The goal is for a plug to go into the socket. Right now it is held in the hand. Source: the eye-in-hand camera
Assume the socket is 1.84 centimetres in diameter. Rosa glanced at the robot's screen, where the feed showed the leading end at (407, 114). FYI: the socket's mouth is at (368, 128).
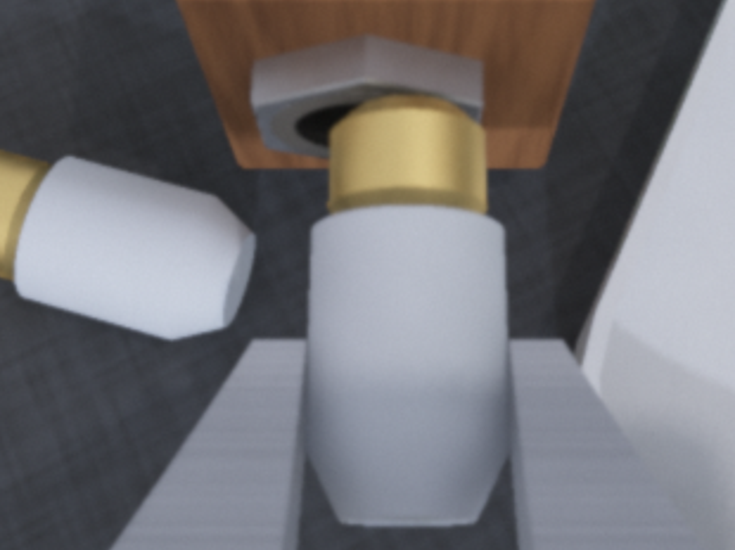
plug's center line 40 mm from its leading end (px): (407, 482)
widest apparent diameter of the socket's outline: 148 px
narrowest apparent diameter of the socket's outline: 51 px
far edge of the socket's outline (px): (369, 152)
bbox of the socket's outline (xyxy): [294, 102, 442, 152]
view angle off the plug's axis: 69.6°
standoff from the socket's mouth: 1.6 mm
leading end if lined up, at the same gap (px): (368, 141)
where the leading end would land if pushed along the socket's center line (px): (407, 101)
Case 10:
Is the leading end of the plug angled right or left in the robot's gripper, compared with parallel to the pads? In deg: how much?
0.0°
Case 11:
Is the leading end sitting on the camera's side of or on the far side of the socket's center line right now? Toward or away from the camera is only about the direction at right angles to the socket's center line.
camera's side
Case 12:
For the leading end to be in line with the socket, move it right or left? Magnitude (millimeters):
left, 4.6 mm
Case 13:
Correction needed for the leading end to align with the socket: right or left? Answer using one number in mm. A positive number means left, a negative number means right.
4.6
